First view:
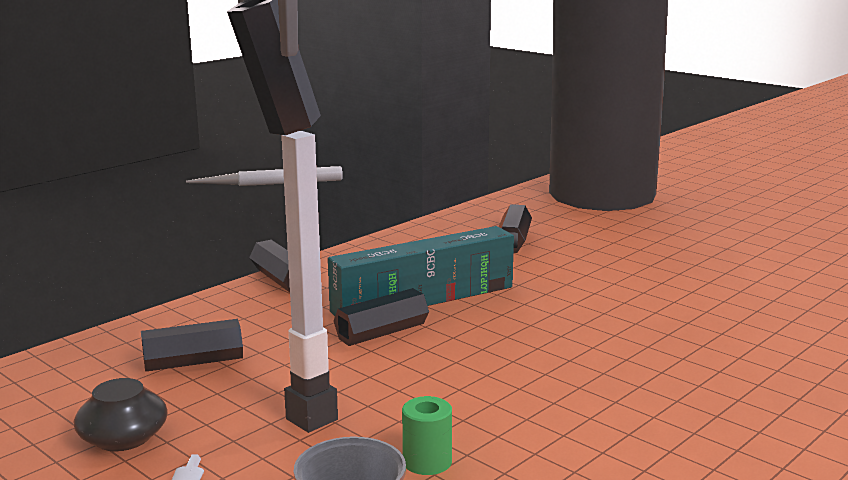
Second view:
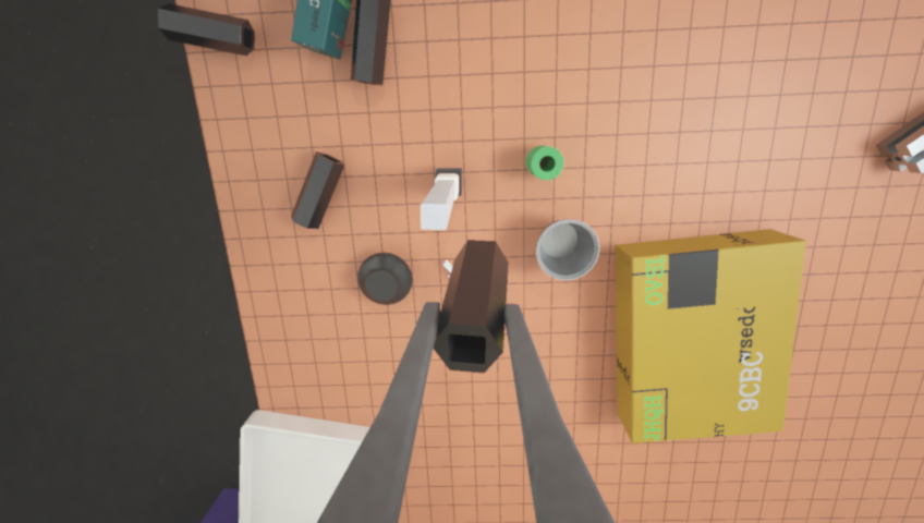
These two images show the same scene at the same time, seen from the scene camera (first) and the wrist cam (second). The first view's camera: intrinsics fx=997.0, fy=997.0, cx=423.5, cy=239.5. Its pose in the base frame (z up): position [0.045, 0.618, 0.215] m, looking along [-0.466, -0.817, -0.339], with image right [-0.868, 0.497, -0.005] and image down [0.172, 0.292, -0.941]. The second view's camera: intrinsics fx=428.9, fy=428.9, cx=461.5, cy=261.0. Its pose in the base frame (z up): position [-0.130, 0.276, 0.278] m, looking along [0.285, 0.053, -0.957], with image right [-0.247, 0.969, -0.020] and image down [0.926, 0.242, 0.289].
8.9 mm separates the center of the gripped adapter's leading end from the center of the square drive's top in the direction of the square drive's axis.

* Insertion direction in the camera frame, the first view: [0.00, 0.94, 0.34]

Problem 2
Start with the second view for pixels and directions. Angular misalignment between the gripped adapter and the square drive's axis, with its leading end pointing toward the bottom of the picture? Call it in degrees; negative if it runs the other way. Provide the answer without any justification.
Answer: -15

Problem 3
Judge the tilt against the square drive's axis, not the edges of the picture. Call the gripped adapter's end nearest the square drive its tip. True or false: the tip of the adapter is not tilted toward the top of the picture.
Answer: False
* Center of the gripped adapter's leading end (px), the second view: (481,260)
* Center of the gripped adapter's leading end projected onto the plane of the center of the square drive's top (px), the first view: (296,149)
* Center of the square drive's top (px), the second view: (433,216)
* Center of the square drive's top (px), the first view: (298,134)

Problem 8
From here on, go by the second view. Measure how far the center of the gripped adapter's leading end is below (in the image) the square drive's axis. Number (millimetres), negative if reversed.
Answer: 13.9

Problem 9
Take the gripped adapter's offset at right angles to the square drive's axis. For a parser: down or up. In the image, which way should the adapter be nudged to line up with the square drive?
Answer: up
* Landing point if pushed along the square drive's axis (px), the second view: (480,253)
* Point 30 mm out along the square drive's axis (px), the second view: (425,236)

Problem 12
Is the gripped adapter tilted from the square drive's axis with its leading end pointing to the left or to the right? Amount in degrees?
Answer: 6° right

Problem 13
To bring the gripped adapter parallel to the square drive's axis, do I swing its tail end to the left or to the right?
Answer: Right
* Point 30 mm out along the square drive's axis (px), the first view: (294,56)
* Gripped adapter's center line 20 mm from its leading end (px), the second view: (476,293)
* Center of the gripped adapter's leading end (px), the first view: (295,125)
